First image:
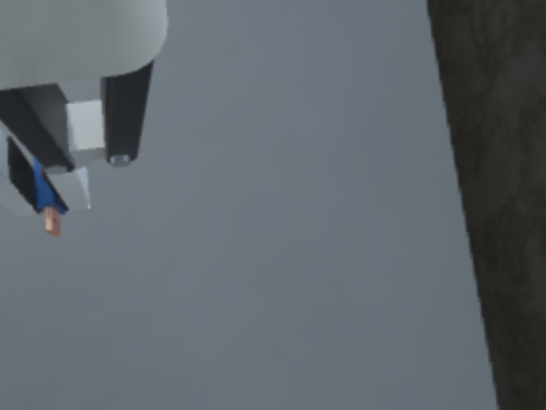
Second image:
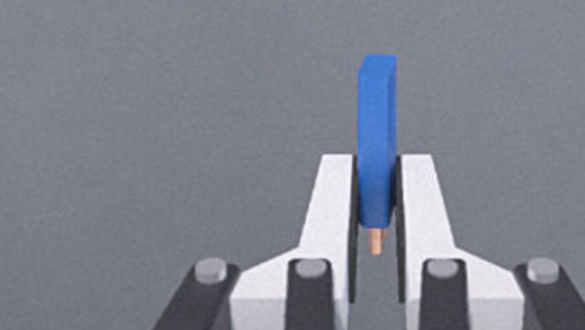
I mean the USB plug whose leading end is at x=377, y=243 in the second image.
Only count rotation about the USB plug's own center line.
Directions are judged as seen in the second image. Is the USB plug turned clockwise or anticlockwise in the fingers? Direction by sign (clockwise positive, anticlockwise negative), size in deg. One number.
8
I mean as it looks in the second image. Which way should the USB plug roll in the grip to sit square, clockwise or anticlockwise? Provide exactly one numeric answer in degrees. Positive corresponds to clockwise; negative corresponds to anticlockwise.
-8
